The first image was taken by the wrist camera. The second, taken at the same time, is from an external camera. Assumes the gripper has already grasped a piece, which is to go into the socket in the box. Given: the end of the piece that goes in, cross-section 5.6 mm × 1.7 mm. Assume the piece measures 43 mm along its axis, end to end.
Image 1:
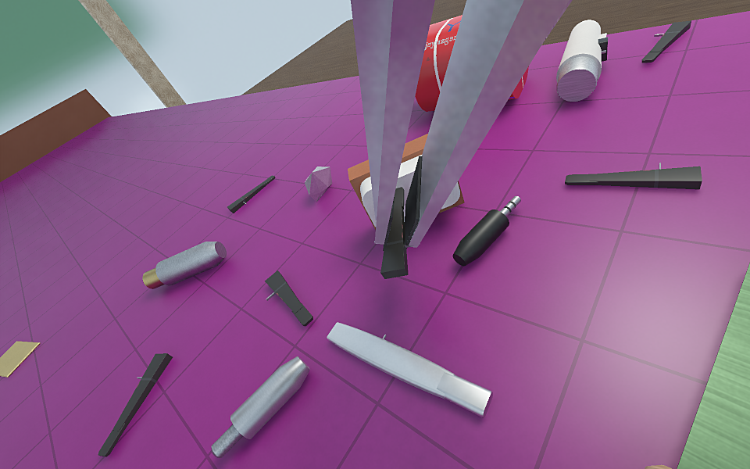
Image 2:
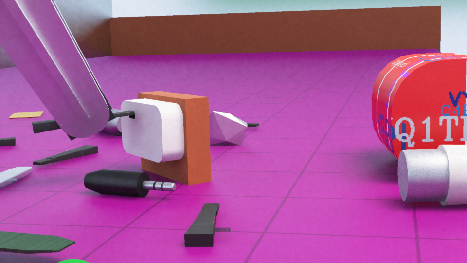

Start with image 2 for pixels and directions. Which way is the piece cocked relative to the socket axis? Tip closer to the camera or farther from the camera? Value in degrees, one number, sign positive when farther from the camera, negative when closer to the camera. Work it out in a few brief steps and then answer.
If it were straight, the piece would be seen about 66° from end-on
It's seen about 81° from end-on
Its back end leans 81 - 66 = 15° farther from the camera, so its tip points closer to the camera
So: -15
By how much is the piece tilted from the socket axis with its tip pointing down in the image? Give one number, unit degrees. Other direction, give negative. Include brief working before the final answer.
Tip at (133, 112)
30 mm back along its center line: (64, 122)
If it were straight, that would be at (67, 118)
The difference has a component of 3.9 px down in the image
At about 2.37 px/mm, that's 3.9 / 2.37 = 1.6 mm
Its back end leans asin(1.6 / 30) = 3° that way, so its tip points up in the image
So: -3
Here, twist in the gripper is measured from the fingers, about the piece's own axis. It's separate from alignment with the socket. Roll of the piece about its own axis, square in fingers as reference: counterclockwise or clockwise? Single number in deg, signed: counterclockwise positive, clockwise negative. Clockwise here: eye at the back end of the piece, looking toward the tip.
27
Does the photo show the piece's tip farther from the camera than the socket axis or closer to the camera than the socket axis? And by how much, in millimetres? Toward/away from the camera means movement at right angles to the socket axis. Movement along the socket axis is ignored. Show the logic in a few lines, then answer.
Image 2: tip at (133, 112), socket at (131, 116)
Image 1: tip at (397, 189), socket at (390, 195)
Let g be the gap along the axis, d the offset away from image 2's camera, and s the offset downward in image 2
s ≈ -1.6 mm
In image 2 it looks -1.0 mm out along the axis: 0.91 g + 0.41 d = -1.0
In image 1 it looks 3.9 mm across the axis (right is positive): -0.97 d + 0.23 s = 3.9
Solving: g = 0.9 mm, d = -4.4 mm
So: closer, 4.4 mm
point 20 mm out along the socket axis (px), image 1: (398, 223)
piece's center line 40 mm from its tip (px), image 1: (394, 266)
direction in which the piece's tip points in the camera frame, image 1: [0.07, -0.75, 0.66]
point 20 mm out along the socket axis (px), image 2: (89, 120)
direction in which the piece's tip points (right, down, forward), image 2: [0.94, -0.16, 0.30]
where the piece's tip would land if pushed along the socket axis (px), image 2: (135, 112)
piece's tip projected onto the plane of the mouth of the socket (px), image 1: (397, 188)
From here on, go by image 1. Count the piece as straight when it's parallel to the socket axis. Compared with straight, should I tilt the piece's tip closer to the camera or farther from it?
Farther from the camera.
